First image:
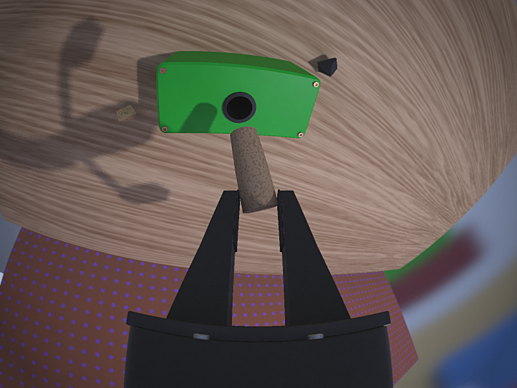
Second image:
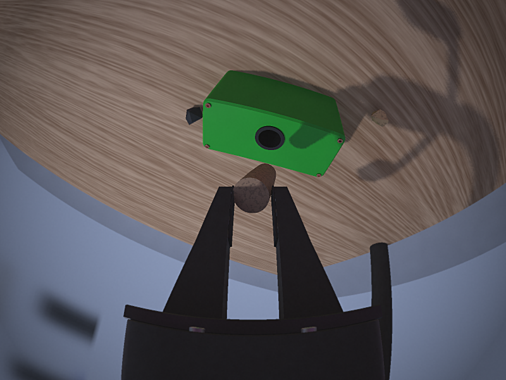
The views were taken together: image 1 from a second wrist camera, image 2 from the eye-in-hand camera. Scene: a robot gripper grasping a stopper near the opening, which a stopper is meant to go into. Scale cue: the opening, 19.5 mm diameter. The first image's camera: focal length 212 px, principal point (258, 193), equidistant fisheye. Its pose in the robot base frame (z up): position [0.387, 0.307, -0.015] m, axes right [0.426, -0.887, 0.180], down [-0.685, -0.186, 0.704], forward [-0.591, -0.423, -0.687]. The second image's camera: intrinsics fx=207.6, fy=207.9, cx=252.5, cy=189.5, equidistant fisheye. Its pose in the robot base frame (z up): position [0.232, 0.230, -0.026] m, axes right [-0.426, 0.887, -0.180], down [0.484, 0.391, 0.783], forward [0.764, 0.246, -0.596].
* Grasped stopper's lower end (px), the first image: (243, 133)
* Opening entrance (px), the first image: (239, 108)
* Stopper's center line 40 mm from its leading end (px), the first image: (258, 199)
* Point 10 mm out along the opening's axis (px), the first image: (241, 113)
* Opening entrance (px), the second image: (269, 139)
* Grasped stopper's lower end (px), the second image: (265, 174)
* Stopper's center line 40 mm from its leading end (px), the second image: (252, 192)
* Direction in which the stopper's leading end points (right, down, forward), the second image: [0.22, -0.32, 0.92]
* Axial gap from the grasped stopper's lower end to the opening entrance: 40.5 mm
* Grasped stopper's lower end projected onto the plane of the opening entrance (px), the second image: (271, 139)
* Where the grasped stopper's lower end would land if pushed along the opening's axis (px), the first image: (236, 108)
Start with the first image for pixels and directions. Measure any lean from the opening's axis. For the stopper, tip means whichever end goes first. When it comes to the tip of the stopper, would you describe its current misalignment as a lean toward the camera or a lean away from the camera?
Toward
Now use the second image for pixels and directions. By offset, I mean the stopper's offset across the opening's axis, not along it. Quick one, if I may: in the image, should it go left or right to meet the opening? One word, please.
left
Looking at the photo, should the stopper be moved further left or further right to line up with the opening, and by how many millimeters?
Further left, 2.1 mm
